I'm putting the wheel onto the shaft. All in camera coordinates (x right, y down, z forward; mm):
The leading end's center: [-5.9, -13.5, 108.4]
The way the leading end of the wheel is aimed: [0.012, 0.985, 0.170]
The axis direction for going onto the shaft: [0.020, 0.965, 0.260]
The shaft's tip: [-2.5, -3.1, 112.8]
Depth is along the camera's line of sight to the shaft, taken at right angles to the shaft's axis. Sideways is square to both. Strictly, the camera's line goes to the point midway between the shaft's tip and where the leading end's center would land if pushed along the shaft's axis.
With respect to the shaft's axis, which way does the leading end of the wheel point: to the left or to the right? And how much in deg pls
0.7° left
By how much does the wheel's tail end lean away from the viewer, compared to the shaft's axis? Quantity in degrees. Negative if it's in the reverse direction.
5.3
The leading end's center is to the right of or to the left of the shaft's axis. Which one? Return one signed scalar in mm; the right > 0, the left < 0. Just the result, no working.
-3
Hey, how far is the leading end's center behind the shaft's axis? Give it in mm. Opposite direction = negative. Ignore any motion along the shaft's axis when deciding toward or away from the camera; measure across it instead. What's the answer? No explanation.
-1
